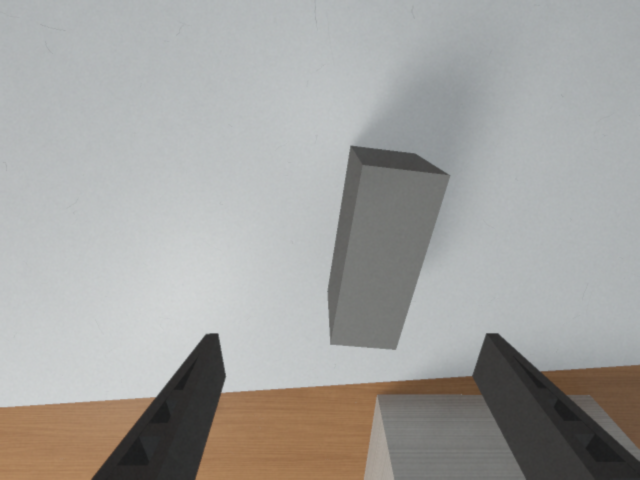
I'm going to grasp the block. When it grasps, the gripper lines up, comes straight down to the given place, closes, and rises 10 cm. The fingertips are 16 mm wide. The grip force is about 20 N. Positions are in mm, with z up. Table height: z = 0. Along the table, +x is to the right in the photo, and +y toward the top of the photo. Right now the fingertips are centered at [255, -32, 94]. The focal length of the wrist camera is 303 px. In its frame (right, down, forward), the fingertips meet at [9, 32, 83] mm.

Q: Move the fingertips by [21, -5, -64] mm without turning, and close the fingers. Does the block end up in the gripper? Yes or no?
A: Yes
